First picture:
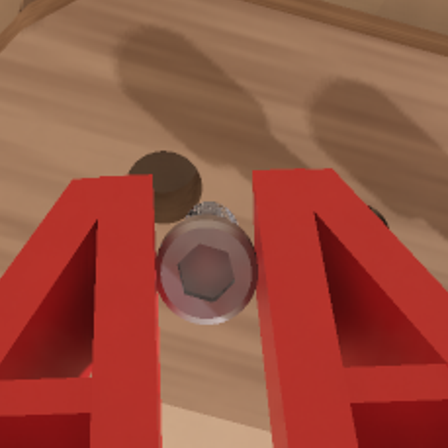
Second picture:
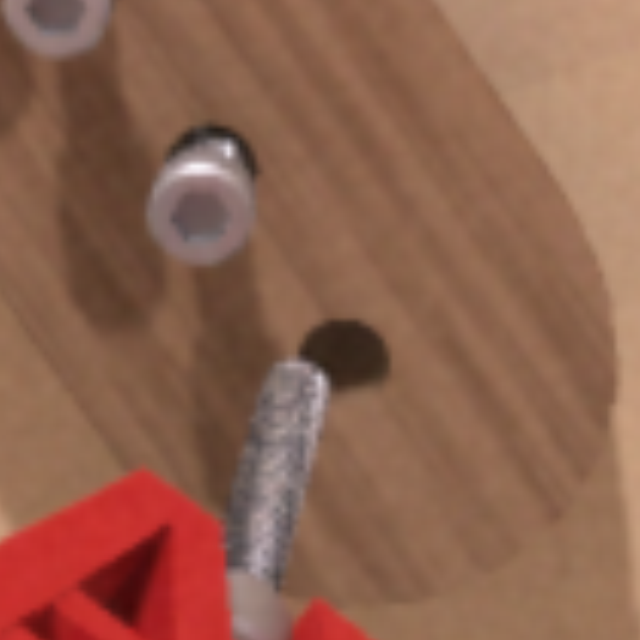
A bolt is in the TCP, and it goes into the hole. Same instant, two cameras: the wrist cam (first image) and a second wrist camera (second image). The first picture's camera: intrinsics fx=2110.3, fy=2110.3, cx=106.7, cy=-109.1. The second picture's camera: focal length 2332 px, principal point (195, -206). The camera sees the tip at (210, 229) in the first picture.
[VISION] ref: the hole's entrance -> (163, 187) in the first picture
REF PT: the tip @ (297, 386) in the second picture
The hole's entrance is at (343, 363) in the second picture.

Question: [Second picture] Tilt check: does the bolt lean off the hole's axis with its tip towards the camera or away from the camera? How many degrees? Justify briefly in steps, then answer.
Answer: If it were straight, the bolt would be seen about 21° from end-on
It's seen about 35° from end-on
Its back end leans 35 - 21 = 14° away from the camera, so its tip points towards the camera
Answer: towards, 14°
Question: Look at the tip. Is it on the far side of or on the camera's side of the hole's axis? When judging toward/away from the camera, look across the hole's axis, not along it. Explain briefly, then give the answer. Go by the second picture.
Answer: The second picture: tip at (297, 386), hole at (343, 363)
The first picture: tip at (210, 229), hole at (163, 187)
Let g be the gap along the axis, d the offset away from the second picture's camera, and s the offset to the right in the second picture
s ≈ -2.0 mm
In the second picture it looks 1.1 mm out along the axis: 0.35 g + 0.94 d + 0.02 s = 1.1
In the first picture it looks 2.3 mm out along the axis: 0.35 g - 0.75 d + 0.56 s = 2.3
Solving: g = 6.9 mm, d = -1.3 mm
Answer: camera's side
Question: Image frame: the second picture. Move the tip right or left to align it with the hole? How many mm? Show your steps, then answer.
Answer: Tip at (297, 386), hole at (343, 363)
Gap along the axis ≈ 6.8 mm
Pushed straight in, it lands at (301, 333)
Its miss has a component of 43.3 px left
Scale that way ≈ 21.51 px/mm
Offset = 43.3 / 21.51 = 2.0 mm
Answer: right, 2.0 mm
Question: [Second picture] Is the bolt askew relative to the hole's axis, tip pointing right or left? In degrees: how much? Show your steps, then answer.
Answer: Tip at (297, 386)
10 mm back along its center line: (257, 529)
If it were straight, that would be at (292, 479)
The difference has a component of 33.0 px left
At about 25.3 px/mm, that's 33.0 / 25.3 = 1.3 mm
Its back end leans asin(1.3 / 10) = 7° that way, so its tip points right
Answer: right, 7°
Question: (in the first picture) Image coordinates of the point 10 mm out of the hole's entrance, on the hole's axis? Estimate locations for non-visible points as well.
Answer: (165, 255)
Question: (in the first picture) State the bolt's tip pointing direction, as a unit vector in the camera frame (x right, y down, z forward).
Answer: [0.06, 0.05, 1.00]
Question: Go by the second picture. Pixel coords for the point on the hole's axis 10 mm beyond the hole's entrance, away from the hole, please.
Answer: (342, 446)
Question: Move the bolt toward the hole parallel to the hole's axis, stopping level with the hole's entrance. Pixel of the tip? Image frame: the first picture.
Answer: (206, 184)
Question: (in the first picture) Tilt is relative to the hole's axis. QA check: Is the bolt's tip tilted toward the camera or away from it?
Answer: The tip is tilted 15° away from the camera.
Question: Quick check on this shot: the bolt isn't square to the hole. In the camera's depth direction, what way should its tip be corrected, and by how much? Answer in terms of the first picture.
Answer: Toward the camera, 15°
